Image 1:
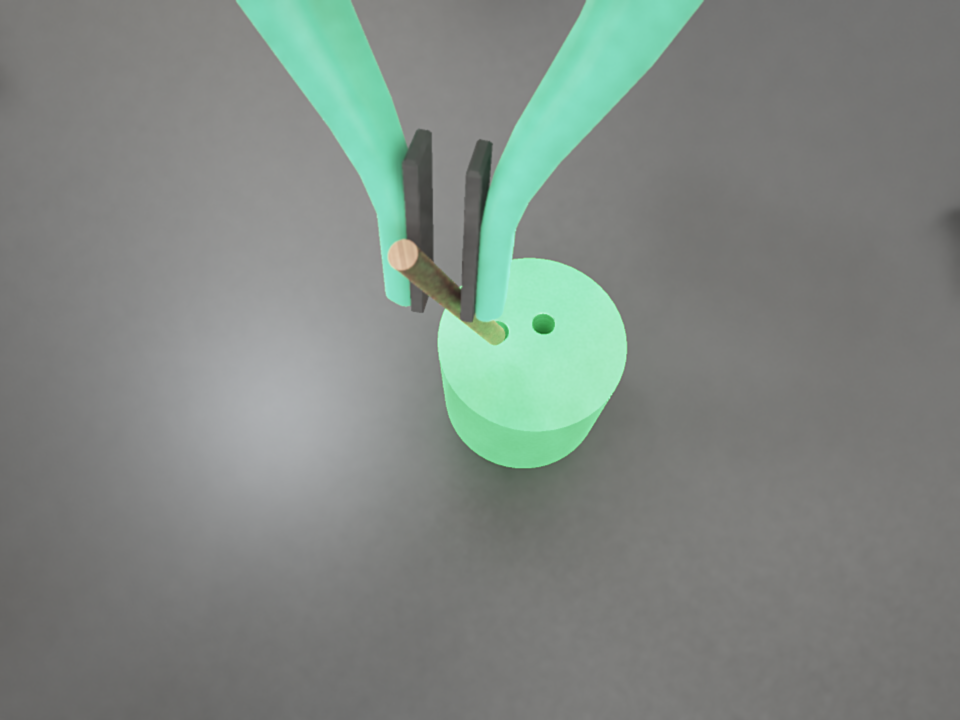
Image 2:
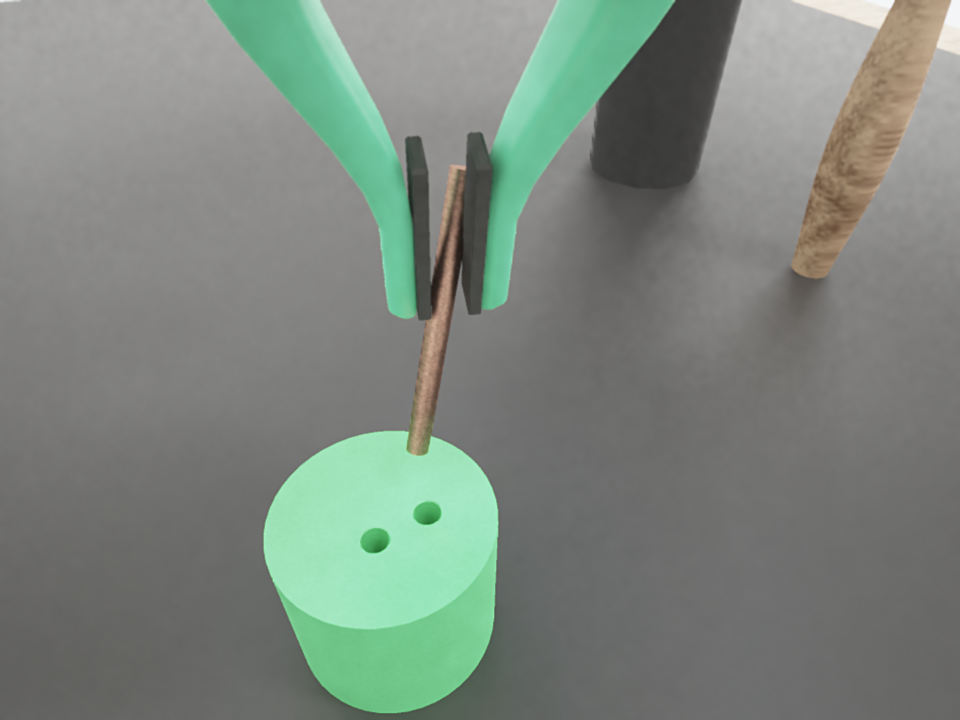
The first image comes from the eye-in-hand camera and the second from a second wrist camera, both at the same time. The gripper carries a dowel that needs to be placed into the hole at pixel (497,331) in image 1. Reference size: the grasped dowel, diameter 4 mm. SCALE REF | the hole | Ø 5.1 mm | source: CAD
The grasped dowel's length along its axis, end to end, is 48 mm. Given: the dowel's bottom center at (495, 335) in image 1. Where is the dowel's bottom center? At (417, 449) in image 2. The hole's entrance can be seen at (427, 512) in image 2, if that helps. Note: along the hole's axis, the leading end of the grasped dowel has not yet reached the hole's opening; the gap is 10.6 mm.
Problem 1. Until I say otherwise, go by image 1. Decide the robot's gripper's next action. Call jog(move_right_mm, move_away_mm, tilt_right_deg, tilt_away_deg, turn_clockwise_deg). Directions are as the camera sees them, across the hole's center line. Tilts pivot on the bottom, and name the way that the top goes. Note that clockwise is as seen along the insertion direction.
jog(0.3, 5.9, 15, 13, 0)
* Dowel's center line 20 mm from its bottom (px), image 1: (466, 310)
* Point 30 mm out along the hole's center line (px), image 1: (502, 258)
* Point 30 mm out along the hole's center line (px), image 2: (416, 392)
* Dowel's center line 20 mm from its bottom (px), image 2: (434, 345)
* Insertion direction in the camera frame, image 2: [-0.01, 0.74, 0.67]
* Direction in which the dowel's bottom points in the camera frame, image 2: [-0.19, 0.89, 0.42]
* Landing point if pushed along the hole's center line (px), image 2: (420, 486)
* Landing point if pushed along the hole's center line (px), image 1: (494, 355)

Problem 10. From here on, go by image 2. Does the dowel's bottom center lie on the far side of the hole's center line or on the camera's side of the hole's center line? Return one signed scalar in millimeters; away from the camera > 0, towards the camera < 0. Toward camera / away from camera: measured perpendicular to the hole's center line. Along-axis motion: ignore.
+6

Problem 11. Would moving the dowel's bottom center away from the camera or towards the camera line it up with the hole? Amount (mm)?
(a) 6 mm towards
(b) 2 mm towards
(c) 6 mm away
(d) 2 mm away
a
